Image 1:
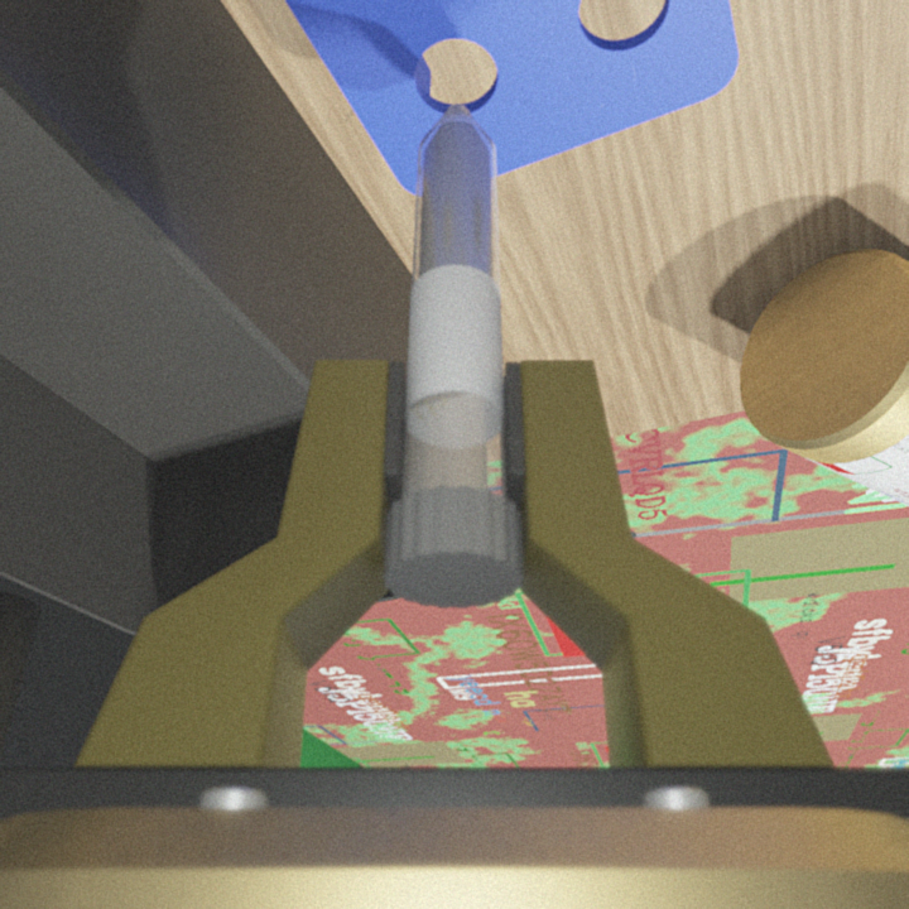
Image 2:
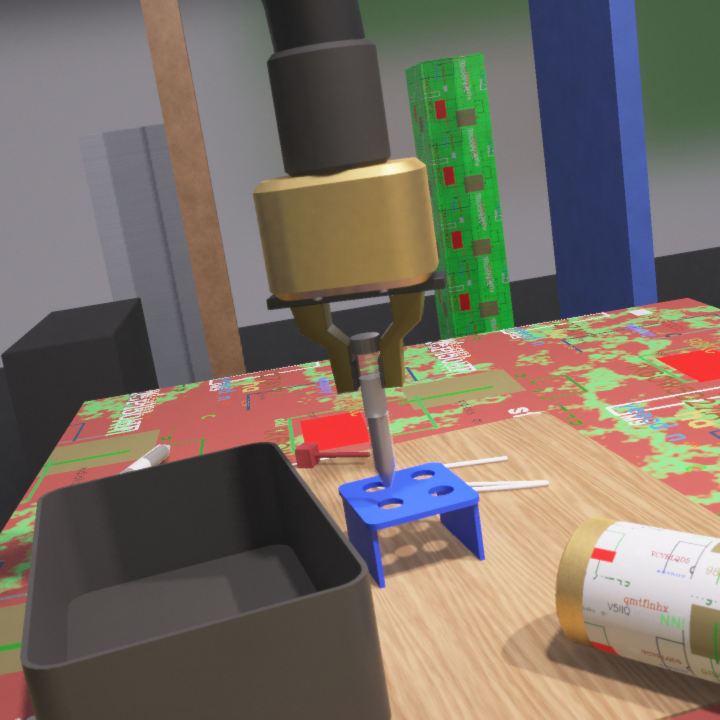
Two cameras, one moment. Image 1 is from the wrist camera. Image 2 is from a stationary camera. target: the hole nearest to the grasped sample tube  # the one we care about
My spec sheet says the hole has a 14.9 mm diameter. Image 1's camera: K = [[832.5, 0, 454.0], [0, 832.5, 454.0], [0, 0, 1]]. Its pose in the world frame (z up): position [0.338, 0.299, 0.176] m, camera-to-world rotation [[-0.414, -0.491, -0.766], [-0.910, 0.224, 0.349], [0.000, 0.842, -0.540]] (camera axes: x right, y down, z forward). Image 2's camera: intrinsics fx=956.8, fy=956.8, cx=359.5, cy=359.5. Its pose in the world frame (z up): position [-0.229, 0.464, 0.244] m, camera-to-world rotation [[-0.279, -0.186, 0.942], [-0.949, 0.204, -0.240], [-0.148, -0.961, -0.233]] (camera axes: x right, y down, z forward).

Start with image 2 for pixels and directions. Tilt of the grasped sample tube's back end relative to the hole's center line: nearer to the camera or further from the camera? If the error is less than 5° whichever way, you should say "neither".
neither
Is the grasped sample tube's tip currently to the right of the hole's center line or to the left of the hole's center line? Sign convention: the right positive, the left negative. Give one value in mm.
0.2
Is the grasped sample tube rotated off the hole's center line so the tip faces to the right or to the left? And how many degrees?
0°
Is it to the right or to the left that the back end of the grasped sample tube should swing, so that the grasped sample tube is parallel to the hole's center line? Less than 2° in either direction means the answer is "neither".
neither
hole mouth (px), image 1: (456, 78)
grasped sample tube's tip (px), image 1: (457, 111)
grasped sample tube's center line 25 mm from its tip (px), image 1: (456, 210)
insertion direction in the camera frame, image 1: [0.00, -0.84, 0.54]
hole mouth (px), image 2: (390, 503)
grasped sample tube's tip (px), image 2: (388, 487)
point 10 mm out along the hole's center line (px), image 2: (388, 486)
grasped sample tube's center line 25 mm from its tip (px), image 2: (381, 445)
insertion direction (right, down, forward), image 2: [0.15, 0.96, 0.23]
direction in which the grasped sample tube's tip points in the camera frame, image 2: [0.15, 0.96, 0.23]
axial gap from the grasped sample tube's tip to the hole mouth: 9.5 mm
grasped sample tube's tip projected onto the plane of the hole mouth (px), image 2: (390, 503)
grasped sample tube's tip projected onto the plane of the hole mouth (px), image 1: (457, 78)
